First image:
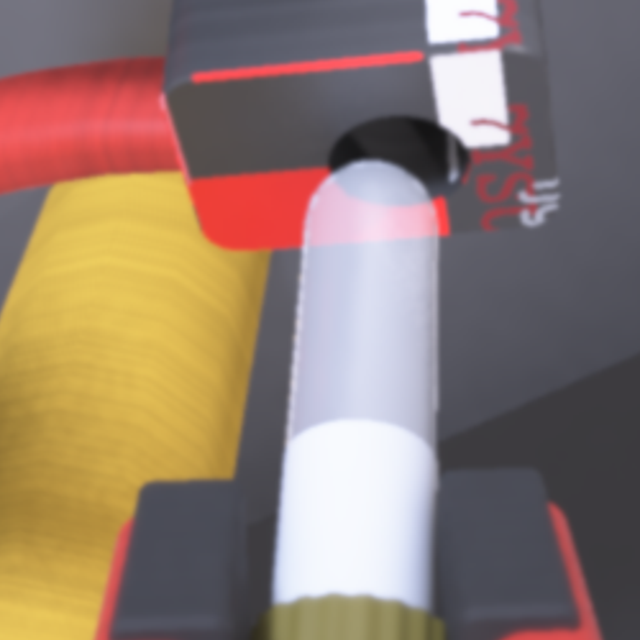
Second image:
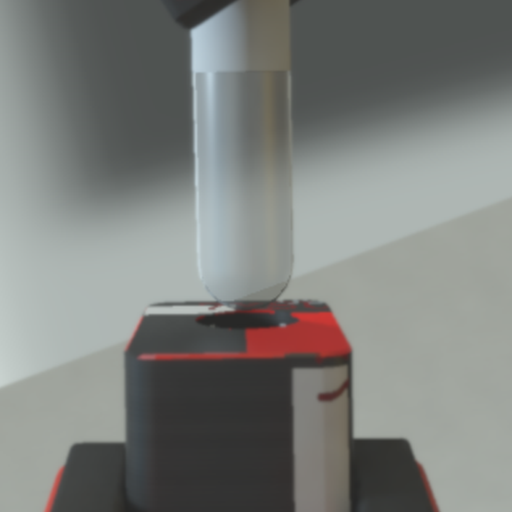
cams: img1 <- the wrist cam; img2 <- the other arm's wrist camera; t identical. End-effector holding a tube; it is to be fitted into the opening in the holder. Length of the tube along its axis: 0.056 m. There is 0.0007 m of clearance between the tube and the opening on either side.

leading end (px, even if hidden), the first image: [373, 179]
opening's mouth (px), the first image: [399, 164]
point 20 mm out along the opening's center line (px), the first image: [404, 357]
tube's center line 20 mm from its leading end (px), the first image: [364, 376]
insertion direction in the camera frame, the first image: [0.01, -0.67, 0.74]
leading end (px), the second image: [246, 308]
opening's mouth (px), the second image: [248, 318]
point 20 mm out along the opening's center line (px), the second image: [245, 150]
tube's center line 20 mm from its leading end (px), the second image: [243, 137]
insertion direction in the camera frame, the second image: [0.02, 1.00, 0.02]
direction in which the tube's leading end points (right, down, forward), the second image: [0.02, 1.00, 0.07]
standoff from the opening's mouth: 2 mm
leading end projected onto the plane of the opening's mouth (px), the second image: [246, 322]
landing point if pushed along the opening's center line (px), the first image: [373, 165]
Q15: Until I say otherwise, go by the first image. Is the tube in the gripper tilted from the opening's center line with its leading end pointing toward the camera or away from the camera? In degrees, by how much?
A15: 0.1° toward
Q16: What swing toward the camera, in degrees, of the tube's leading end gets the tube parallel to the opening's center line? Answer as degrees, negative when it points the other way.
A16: -0.1
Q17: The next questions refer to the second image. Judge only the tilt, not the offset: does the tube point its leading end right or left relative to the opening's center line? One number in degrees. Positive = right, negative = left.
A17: 0.2
